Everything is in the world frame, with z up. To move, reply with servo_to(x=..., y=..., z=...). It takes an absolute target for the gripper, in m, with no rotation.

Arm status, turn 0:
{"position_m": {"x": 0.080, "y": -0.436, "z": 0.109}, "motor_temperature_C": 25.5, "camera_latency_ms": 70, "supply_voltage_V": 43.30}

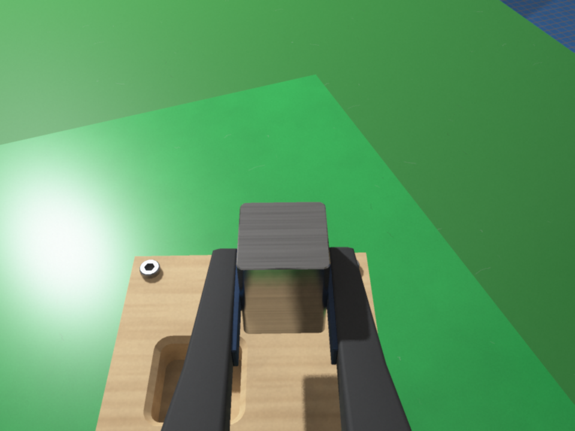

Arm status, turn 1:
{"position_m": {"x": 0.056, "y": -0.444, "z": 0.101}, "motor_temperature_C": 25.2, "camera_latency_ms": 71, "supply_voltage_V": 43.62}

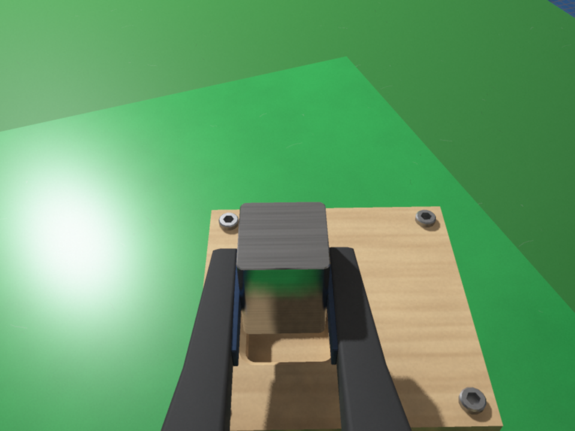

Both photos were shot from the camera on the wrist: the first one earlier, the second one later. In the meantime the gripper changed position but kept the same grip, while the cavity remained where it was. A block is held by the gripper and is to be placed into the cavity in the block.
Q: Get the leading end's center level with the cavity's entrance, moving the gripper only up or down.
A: servo_to(x=0.056, y=-0.444, z=0.092)
